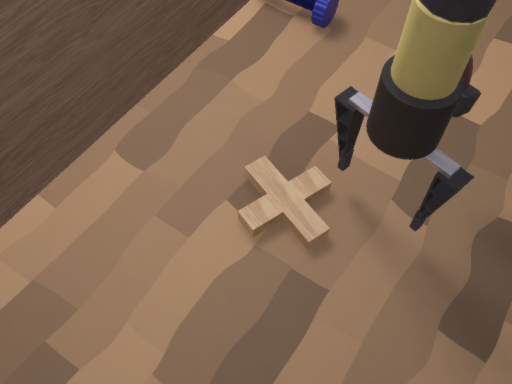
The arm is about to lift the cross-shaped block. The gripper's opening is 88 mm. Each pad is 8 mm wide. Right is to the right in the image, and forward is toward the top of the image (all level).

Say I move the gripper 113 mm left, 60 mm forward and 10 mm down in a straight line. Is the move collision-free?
Yes.
